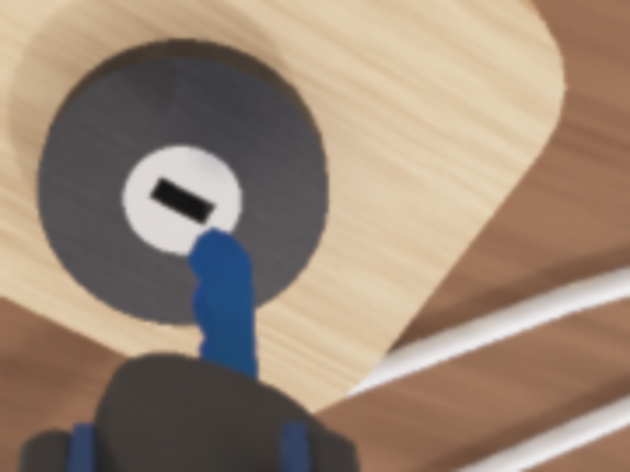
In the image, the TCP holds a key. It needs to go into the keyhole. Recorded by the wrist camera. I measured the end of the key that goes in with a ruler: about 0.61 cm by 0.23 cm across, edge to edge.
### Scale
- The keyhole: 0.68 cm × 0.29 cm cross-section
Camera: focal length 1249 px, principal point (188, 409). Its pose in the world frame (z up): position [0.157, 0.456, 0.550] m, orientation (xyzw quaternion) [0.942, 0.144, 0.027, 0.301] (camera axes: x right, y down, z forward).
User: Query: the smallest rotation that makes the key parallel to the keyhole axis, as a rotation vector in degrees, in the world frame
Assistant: [-3, -3, 0]
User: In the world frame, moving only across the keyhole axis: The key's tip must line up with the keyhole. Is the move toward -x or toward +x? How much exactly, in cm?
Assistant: 0.33 cm -x
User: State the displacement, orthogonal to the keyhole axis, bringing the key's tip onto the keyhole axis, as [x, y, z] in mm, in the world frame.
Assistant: [-3.3, -1.7, 0.0]
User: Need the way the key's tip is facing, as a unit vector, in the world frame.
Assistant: [-0.05, 0.05, -1.00]
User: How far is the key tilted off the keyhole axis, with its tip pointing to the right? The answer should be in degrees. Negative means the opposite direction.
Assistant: -2
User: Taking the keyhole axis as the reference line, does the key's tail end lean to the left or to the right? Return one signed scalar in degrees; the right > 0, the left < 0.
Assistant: 2
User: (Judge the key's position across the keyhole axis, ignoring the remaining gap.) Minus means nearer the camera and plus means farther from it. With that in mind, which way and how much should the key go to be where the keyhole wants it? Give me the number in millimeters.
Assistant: +0.9 mm
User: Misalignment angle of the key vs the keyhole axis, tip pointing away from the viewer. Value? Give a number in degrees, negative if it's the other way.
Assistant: -3
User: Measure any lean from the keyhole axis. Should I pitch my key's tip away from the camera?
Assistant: Yes.
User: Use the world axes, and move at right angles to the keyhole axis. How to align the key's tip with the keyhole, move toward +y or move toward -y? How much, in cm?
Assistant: 0.17 cm -y
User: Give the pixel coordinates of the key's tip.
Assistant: (216, 238)
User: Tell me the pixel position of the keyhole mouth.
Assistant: (182, 201)
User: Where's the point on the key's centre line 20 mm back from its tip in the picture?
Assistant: (220, 360)
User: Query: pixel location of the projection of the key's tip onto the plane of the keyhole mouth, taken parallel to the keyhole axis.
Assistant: (217, 195)
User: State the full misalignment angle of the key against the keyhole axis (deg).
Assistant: 4
